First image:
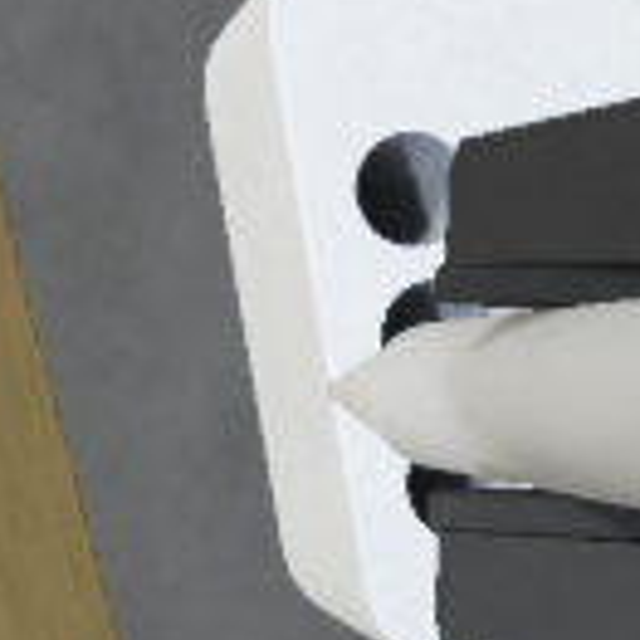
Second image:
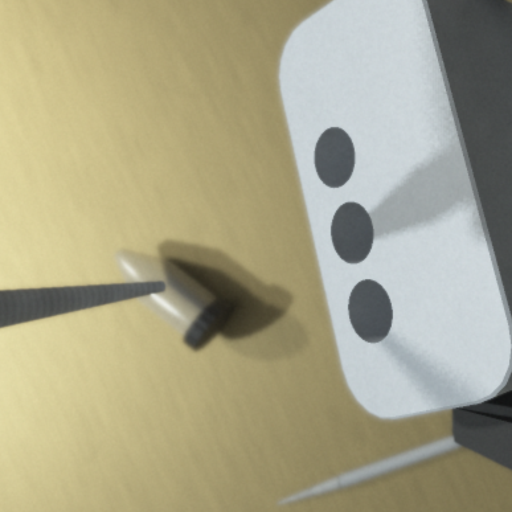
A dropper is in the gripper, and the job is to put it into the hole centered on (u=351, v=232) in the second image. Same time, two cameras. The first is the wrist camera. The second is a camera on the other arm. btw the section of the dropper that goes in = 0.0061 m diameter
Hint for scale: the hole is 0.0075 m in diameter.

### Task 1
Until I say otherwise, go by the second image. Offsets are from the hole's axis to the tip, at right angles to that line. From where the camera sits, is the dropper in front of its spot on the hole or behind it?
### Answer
behind

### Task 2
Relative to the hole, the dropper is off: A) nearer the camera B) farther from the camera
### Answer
B

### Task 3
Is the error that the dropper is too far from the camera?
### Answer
Yes

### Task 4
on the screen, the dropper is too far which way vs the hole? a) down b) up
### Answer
a

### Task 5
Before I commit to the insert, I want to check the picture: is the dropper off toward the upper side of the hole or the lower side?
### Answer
It's off toward the lower side in the picture.

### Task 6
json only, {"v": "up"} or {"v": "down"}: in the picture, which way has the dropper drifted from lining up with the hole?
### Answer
{"v": "down"}
